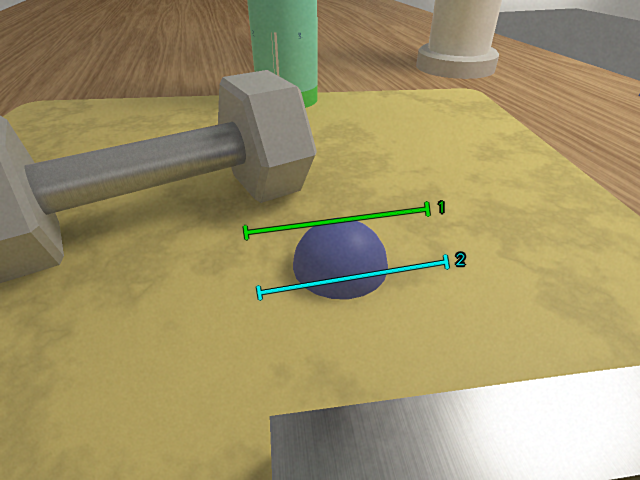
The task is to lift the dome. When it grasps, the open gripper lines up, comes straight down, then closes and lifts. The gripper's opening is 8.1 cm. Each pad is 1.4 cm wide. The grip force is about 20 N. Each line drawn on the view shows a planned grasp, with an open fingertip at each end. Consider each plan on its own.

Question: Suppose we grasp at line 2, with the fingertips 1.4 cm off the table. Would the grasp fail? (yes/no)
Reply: yes

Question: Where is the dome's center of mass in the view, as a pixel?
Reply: (340, 251)

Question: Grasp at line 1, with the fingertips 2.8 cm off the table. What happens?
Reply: The fingers miss it, and close on air.
